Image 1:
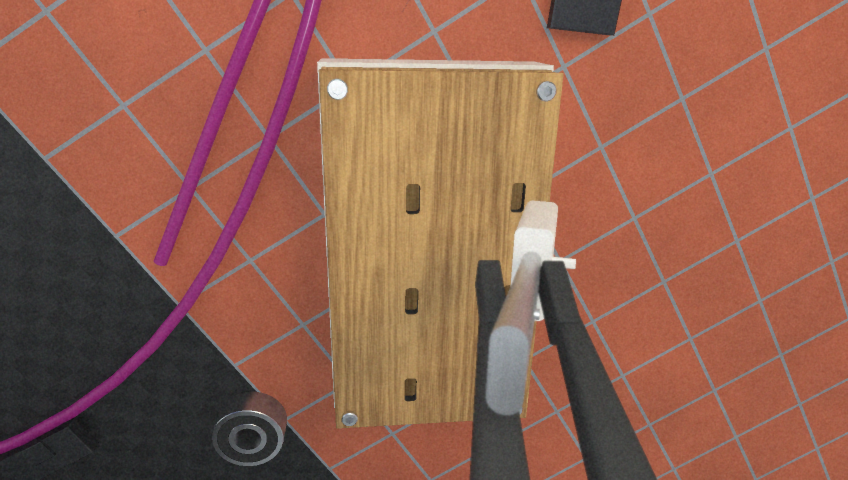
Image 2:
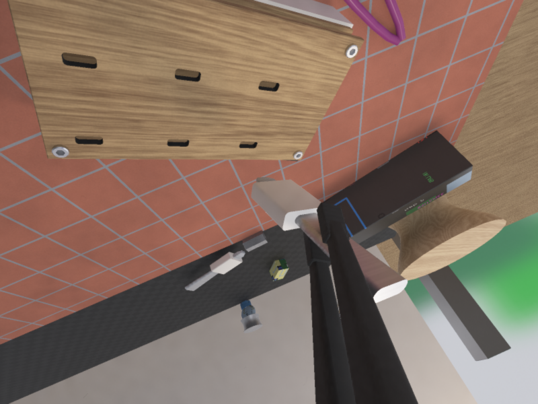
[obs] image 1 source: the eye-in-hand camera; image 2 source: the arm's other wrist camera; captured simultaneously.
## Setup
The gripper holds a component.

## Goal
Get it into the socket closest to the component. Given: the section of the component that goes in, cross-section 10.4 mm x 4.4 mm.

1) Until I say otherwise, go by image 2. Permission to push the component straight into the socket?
Not yet. Tilt the component's tail end 15 degrees to the left and 16 degrees away from the viewer, pivoting on its leading end. Shift the component 0.001 m to the right and 0.001 m away from the viewer. Then slide it straight in.
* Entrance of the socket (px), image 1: [518, 197]
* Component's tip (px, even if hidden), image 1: [541, 230]
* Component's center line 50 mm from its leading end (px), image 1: [525, 292]
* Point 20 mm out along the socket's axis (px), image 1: [535, 216]
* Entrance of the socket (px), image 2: [248, 145]
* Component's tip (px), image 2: [261, 179]
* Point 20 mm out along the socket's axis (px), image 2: [260, 170]
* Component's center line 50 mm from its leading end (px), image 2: [323, 232]
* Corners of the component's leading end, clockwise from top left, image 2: [256, 177], [266, 176], [266, 181], [255, 182]
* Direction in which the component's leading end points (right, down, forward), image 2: [-0.50, -0.47, 0.73]
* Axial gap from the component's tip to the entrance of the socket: 0.027 m
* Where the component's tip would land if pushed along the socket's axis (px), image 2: [245, 144]
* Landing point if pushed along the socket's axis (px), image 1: [517, 202]

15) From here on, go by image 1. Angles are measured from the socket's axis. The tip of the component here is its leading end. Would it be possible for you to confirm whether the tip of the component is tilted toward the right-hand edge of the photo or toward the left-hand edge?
It is tilted toward the right-hand edge.

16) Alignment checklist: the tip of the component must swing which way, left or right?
left
